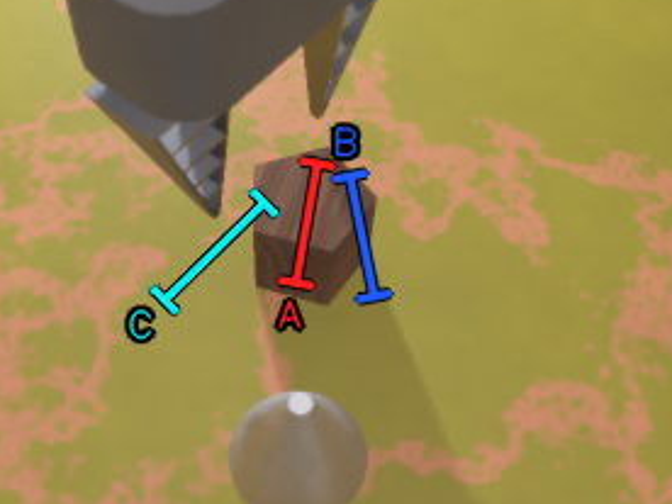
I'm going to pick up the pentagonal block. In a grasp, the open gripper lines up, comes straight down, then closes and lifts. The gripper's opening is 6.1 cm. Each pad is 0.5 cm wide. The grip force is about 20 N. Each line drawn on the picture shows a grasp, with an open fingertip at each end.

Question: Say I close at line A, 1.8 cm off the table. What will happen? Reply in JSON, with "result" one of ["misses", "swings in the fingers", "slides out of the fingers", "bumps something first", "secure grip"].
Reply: {"result": "secure grip"}
